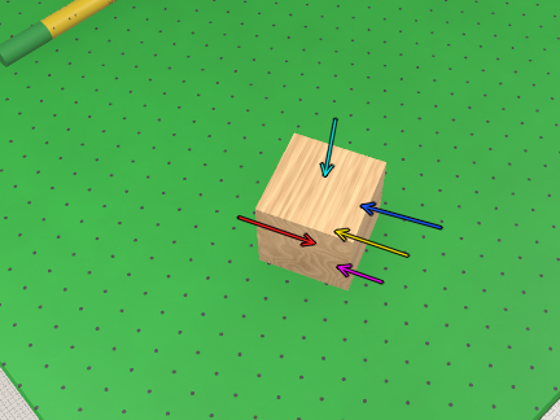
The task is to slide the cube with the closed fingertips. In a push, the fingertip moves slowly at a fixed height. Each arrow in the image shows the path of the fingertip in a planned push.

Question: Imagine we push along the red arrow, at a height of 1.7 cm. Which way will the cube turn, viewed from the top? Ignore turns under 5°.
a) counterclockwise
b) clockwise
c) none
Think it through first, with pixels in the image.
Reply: The push goes from (238, 217) to (313, 243).
In the image, it goes mostly right.
The center of mass is at (321, 212). Projected to the push's height, it's at (320, 223).
The push's line passes below the center of mass.
Pushing right, below the center of mass, turns it counterclockwise.
Answer: a
